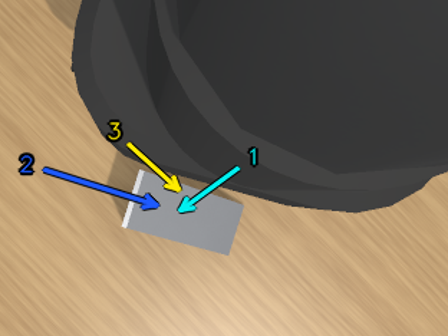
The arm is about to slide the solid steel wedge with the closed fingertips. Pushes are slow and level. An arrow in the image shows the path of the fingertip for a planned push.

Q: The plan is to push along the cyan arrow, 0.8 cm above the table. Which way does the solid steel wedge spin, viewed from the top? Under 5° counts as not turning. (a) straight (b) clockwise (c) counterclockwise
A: b
